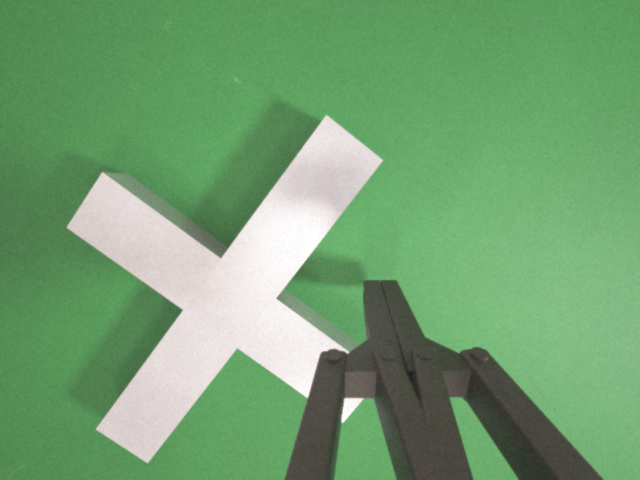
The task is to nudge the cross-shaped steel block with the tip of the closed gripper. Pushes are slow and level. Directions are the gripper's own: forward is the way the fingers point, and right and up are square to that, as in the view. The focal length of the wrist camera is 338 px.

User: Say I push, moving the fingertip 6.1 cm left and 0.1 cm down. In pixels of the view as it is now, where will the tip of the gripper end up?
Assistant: [231, 294]

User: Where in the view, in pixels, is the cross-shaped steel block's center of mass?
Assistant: [234, 297]

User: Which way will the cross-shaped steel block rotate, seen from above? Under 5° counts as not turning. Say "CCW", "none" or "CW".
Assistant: none

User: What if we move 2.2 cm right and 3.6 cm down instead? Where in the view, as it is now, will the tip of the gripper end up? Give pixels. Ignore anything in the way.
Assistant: [424, 358]

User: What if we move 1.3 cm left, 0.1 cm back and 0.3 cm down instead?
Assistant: [348, 299]

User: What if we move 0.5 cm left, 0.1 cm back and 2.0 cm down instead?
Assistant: [366, 330]
